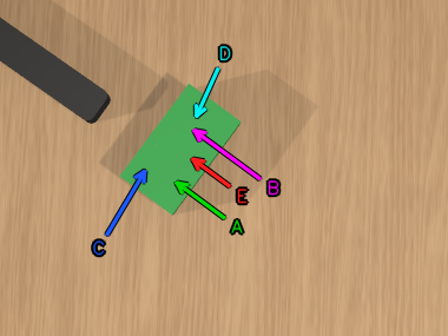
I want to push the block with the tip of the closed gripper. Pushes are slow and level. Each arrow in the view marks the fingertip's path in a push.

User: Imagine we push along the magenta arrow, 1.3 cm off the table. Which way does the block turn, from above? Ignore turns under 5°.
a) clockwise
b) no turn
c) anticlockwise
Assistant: c
